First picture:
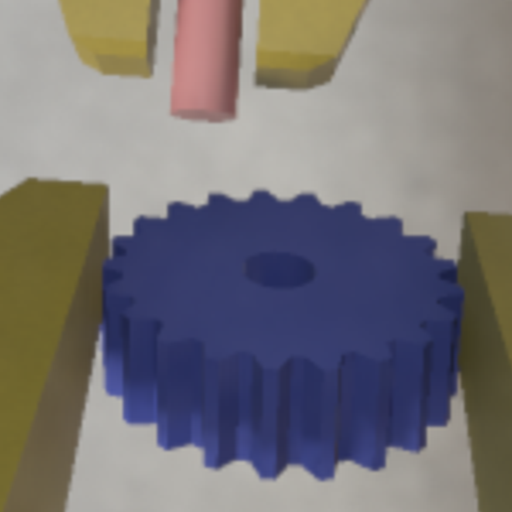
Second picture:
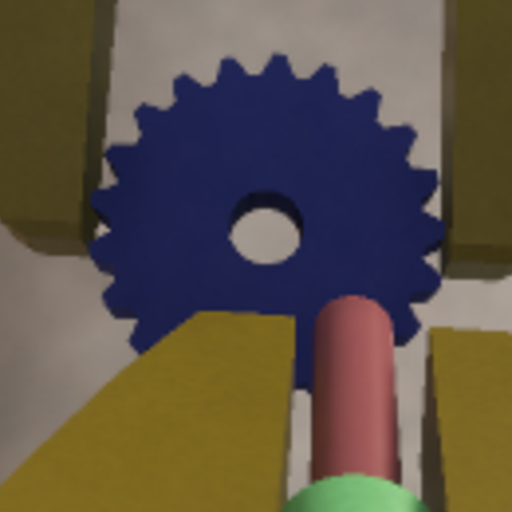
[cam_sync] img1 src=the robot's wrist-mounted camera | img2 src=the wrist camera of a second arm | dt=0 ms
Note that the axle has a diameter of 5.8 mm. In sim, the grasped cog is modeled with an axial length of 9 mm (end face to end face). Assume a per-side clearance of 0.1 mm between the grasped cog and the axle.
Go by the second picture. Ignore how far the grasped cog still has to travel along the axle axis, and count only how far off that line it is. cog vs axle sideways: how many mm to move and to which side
7 mm, right
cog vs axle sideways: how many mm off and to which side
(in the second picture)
7 mm, left
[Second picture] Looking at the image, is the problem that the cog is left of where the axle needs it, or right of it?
It's left of it.
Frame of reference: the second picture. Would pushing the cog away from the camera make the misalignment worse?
No
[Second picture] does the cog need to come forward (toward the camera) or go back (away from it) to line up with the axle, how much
back, 2 mm
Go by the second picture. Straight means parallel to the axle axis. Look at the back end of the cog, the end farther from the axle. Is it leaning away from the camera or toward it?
Away
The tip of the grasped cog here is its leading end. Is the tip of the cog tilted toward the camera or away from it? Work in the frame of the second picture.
toward
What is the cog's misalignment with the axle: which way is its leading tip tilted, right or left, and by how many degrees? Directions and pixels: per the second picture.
Right, 2 degrees
